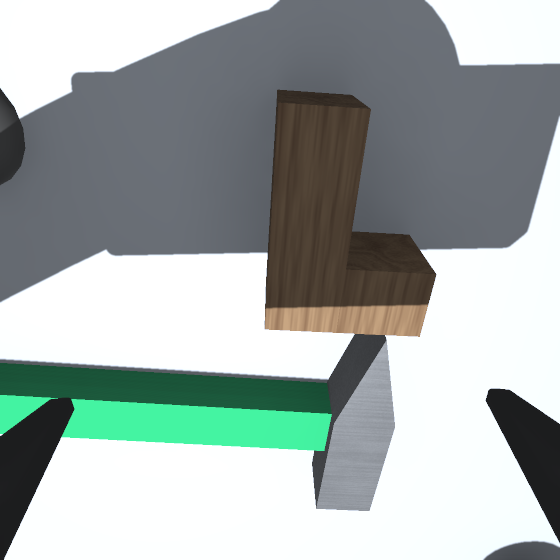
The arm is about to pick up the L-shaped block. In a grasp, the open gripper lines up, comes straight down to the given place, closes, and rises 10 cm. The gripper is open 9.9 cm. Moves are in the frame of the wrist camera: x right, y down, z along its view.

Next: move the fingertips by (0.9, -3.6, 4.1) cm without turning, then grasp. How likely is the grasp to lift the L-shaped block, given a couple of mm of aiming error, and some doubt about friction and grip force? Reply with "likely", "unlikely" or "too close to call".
too close to call

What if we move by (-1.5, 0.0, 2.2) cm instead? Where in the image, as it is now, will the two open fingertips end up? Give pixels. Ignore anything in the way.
(55, 382) and (397, 375)

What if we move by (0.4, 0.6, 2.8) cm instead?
(128, 397) and (455, 391)
